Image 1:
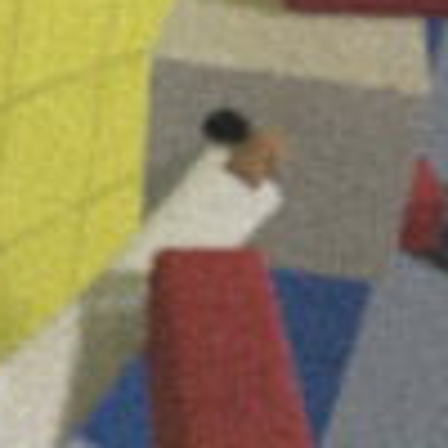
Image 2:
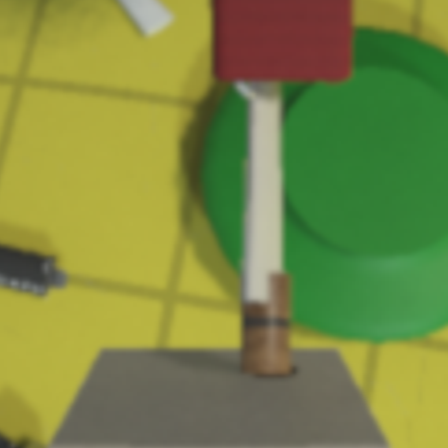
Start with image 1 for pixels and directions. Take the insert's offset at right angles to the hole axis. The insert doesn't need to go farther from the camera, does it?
No, it doesn't.
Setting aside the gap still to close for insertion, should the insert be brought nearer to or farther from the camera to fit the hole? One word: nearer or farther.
nearer
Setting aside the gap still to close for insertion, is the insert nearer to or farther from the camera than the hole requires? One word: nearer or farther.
farther
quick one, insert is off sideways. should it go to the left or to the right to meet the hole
to the left
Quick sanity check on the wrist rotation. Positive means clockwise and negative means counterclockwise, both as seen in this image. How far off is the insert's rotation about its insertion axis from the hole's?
20°
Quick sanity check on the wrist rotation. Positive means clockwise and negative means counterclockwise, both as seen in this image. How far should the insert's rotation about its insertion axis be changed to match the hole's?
-20°
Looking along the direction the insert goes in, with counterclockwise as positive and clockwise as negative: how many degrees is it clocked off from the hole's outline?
-20°
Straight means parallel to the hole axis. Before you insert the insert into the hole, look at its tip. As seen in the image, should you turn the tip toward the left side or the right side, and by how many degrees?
The left side, 18 degrees
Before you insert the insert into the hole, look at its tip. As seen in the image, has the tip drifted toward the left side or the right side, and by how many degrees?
The right side, 18 degrees
